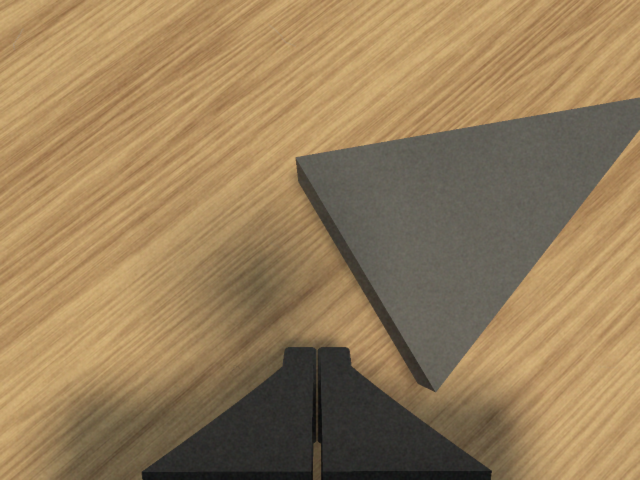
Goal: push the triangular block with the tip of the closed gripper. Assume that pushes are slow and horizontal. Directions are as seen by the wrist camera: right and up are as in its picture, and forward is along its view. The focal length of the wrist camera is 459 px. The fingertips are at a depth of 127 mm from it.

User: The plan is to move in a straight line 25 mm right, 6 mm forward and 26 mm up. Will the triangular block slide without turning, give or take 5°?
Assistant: Yes.
